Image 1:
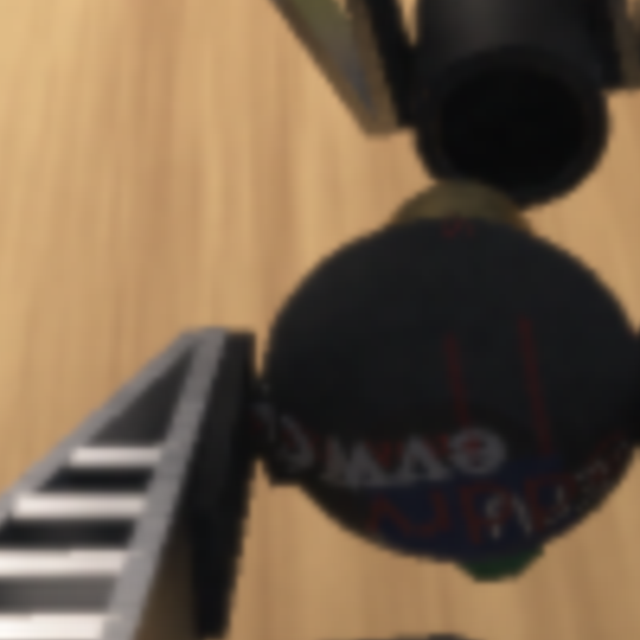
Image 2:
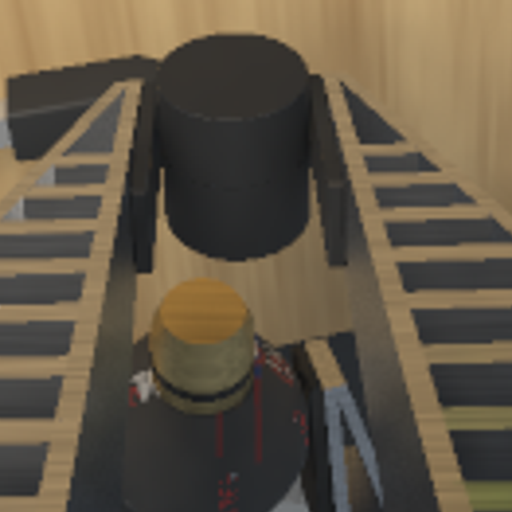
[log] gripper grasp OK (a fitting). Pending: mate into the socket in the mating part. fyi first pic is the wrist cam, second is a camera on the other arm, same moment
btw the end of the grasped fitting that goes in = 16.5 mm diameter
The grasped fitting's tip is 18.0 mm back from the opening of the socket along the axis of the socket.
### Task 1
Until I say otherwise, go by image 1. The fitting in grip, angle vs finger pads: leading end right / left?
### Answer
Right
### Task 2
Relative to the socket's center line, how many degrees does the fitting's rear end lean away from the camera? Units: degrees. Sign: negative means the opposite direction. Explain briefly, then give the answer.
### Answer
If it were straight, the fitting would be seen about 38° from end-on
It's seen about 38° from end-on
Its rear end leans 38 - 38 = 0°
So: 0
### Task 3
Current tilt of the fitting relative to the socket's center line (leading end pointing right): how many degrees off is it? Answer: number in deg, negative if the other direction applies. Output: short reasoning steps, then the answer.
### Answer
Leading end at (459, 234)
30 mm back along its center line: (451, 455)
If it were straight, that would be at (469, 454)
The difference has a component of 18.5 px left
At about 11.64 px/mm, that's 18.5 / 11.64 = 1.6 mm
Its rear end leans asin(1.6 / 30) = 3° that way, so its leading end points right
So: 3
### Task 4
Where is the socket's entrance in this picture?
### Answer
(511, 132)
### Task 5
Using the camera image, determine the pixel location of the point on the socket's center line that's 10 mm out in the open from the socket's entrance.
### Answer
(516, 186)
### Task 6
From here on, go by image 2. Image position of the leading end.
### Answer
(203, 310)
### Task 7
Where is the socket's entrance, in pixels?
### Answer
(237, 208)
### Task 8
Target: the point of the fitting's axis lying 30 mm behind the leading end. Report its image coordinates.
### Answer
(202, 454)
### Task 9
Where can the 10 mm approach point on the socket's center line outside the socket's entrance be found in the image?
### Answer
(240, 261)
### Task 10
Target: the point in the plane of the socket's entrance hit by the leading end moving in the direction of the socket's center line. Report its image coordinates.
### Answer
(197, 216)
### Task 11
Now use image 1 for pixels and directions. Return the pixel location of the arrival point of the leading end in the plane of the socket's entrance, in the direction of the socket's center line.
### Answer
(455, 133)
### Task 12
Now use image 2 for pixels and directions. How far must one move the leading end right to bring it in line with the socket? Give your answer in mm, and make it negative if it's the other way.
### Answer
6.2
